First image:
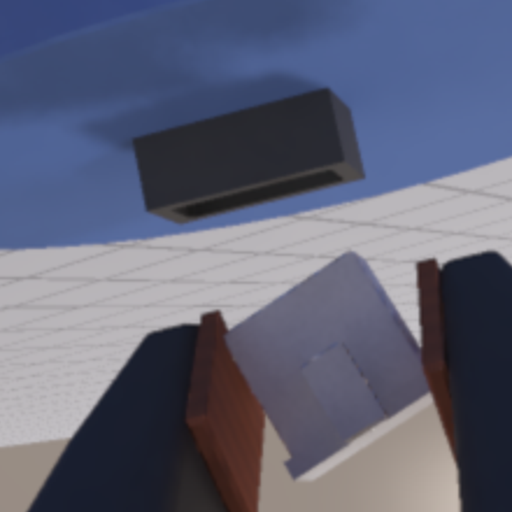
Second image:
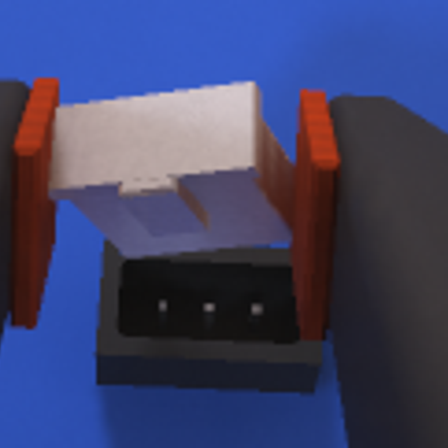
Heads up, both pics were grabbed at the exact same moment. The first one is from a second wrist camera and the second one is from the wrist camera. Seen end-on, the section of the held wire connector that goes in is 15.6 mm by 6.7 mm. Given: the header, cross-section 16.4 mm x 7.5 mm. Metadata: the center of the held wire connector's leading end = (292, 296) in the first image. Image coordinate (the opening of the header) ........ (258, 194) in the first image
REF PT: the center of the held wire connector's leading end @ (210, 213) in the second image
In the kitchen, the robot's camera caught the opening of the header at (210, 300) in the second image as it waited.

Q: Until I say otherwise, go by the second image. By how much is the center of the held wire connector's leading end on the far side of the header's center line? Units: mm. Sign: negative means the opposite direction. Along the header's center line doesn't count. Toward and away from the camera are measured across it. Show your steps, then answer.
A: The second image: leading end at (210, 213), header at (210, 300)
The first image: leading end at (292, 296), header at (258, 194)
Let g be the gap along the axis, d the offset away from the second image's camera, and s the offset to the right in the second image
s ≈ -0.7 mm
In the second image it looks 7.2 mm out along the axis: 0.39 g + 0.92 d + 0.01 s = 7.2
In the first image it looks 10.5 mm out along the axis: 0.98 g + 0.19 d + 0.03 s = 10.5
Solving: g = 10.0 mm, d = 3.6 mm
=> 3.6

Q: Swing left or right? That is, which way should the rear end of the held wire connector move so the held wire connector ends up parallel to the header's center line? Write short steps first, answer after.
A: Leading end at (210, 213)
10 mm back along its center line: (172, 166)
If it were straight, that would be at (216, 158)
The difference has a component of 42.7 px left
At about 12.45 px/mm, that's 42.7 / 12.45 = 3.4 mm
Its rear end leans asin(3.4 / 10) = 20° that way, so its leading end points right
=> Right

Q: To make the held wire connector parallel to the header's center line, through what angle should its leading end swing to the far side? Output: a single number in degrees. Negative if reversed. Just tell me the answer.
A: -5

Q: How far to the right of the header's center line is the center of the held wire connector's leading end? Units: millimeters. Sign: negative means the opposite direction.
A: -0.7

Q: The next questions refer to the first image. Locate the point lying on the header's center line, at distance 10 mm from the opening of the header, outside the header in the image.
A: (279, 294)

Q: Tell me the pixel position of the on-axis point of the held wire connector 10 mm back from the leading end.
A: (345, 381)

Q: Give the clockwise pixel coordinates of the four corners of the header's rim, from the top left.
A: (168, 209), (330, 168), (346, 180), (191, 219)

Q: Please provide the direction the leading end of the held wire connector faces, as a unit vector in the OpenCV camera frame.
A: [-0.51, -0.81, 0.28]

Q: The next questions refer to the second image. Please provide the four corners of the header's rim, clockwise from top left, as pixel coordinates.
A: (121, 257), (301, 266), (302, 344), (116, 336)

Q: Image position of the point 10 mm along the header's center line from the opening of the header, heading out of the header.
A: (215, 253)

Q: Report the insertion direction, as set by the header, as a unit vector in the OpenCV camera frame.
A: [-0.04, 0.57, 0.82]

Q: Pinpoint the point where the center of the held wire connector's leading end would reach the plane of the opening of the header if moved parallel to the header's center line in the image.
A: (206, 263)

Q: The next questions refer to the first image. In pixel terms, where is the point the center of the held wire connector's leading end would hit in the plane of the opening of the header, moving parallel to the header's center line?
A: (272, 198)
